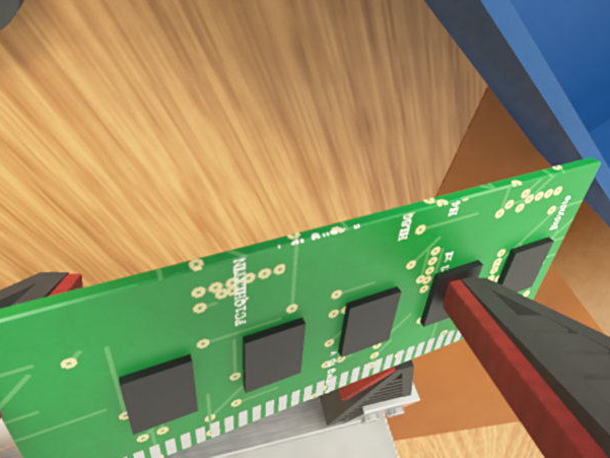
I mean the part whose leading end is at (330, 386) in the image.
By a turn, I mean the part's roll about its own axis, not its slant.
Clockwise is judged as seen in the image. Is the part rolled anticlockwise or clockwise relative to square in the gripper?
Anticlockwise
